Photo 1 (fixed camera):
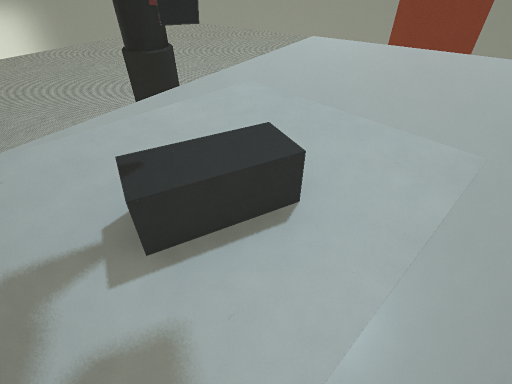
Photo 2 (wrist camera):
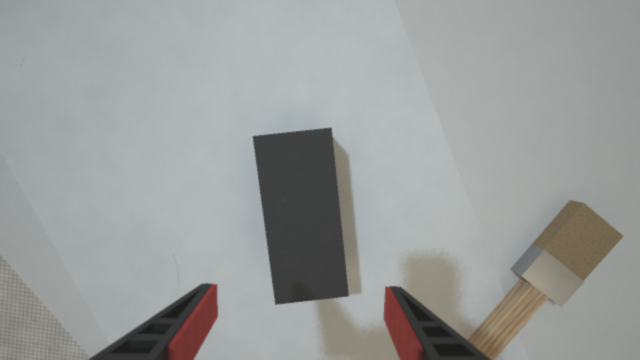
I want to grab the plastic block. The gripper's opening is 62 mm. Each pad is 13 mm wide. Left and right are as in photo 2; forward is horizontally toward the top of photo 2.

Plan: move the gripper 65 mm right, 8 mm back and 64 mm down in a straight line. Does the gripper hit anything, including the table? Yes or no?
No
